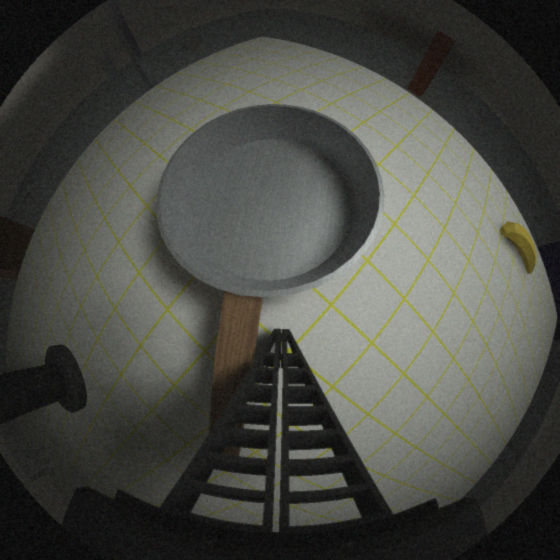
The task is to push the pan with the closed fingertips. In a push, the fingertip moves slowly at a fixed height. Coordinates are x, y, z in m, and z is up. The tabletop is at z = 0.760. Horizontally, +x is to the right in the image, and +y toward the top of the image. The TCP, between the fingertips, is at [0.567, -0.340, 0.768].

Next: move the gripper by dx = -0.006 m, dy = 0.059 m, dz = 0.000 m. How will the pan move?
It slides along with almost no turn.

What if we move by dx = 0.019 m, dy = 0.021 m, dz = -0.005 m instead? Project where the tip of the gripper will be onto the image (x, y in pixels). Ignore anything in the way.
[307, 302]

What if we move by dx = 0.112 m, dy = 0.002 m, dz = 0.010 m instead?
[424, 323]

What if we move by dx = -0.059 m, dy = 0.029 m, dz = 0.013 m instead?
[195, 288]

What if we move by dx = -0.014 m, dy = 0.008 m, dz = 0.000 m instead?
[261, 320]
